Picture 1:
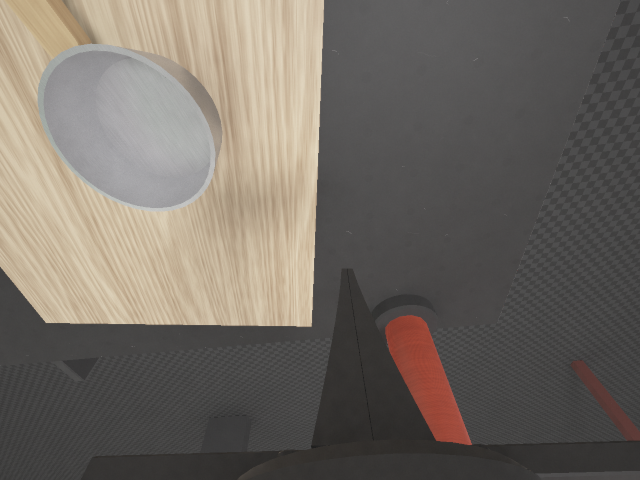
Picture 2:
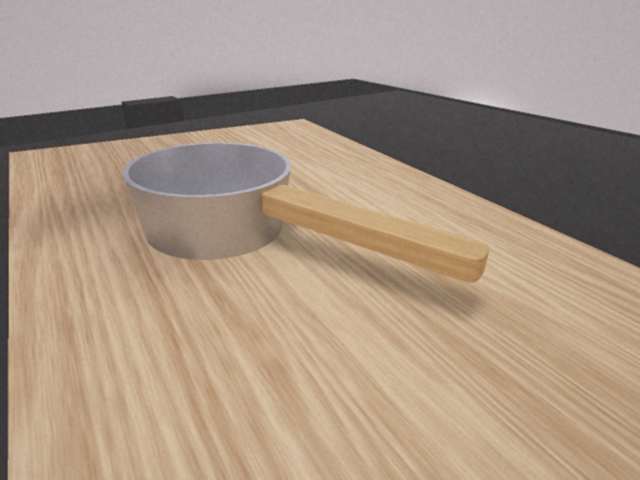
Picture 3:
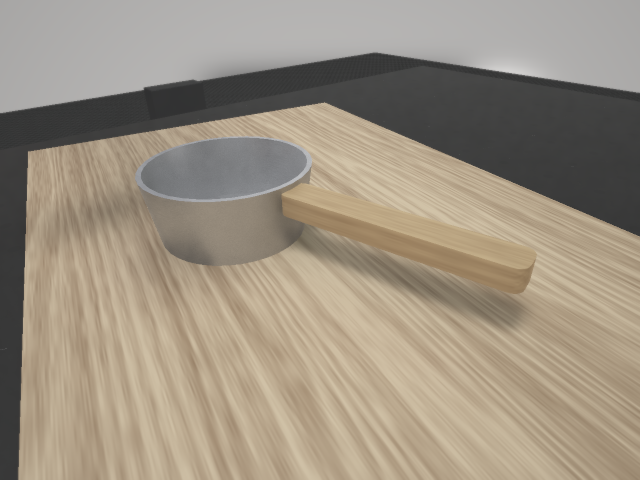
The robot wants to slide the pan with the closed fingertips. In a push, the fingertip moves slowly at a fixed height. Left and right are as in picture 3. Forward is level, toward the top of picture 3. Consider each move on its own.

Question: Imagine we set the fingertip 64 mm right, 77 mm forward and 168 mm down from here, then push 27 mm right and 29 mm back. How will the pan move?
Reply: It slides, and turns counterclockwise by about 15° (seen from above).

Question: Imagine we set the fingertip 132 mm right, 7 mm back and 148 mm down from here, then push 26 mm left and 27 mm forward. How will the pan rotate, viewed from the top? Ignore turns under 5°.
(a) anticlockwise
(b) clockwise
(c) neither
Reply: b

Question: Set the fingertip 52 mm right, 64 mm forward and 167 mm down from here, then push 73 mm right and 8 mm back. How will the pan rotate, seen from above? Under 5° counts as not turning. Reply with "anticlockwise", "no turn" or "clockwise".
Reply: no turn

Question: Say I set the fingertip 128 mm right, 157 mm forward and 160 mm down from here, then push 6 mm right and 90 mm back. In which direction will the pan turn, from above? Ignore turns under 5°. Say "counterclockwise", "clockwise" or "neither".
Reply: counterclockwise

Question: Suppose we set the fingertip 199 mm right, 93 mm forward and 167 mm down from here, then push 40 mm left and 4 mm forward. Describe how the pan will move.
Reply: It slides, and turns counterclockwise by about 25° (seen from above).

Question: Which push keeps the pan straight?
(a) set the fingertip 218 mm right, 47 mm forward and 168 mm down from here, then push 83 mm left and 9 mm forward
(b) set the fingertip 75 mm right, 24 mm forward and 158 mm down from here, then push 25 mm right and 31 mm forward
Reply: (a)

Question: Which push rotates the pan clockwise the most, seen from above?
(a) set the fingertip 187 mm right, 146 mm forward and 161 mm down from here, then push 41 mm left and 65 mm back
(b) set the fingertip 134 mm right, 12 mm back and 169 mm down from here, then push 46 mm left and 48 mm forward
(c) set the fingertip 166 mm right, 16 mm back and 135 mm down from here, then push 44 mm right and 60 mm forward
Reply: (b)

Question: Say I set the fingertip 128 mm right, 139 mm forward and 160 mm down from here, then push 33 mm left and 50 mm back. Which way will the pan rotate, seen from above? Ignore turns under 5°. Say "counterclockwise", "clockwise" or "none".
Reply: counterclockwise
